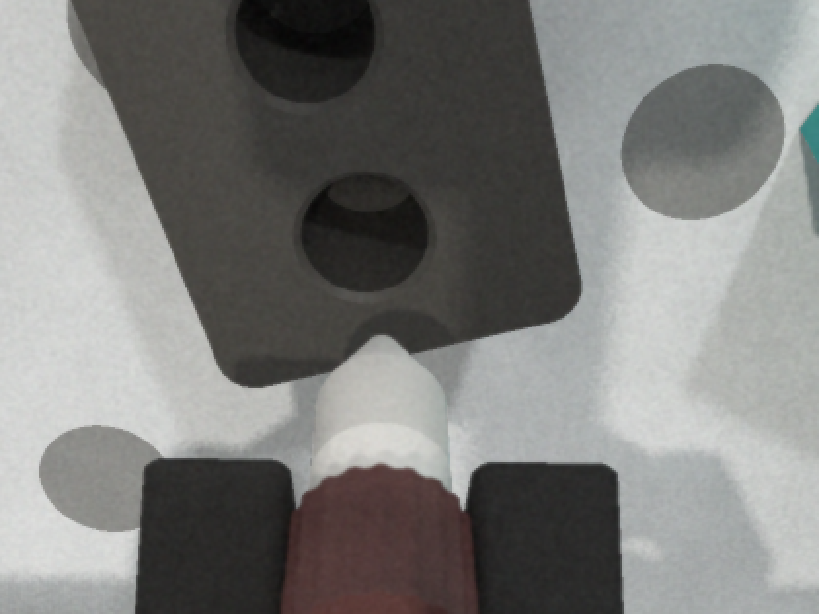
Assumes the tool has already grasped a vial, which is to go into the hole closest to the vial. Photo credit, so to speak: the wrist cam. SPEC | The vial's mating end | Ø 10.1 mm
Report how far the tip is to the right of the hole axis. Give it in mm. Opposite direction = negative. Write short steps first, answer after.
Tip at (381, 348), hole at (364, 239)
Gap along the axis ≈ 9.8 mm
Pushed straight in, it lands at (382, 288)
Its miss has a component of 18.9 px to the right
Scale that way ≈ 11.72 px/mm
Offset = 18.9 / 11.72 = 1.6 mm
So: 1.6
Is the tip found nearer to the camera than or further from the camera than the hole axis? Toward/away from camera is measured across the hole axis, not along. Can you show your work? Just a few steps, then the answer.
Tip at (381, 348), hole at (364, 239)
Gap along the axis ≈ 9.8 mm
Pushed straight in, it lands at (382, 288)
Its miss has a component of 48.4 px further from the camera
Scale that way ≈ 10.64 px/mm
Offset = 48.4 / 10.64 = 4.5 mm
So: further
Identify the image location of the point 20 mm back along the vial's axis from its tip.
(380, 500)
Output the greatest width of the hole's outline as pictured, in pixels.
128
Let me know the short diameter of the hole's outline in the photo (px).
117
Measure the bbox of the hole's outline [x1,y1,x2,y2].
[301, 179, 428, 295]
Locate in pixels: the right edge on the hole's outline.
(428, 241)
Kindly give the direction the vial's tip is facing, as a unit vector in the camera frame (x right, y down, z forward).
[0.01, -0.67, 0.74]
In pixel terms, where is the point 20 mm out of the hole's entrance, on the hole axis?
(360, 368)
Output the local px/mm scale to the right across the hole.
11.9
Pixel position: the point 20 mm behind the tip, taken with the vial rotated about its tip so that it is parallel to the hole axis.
(379, 499)
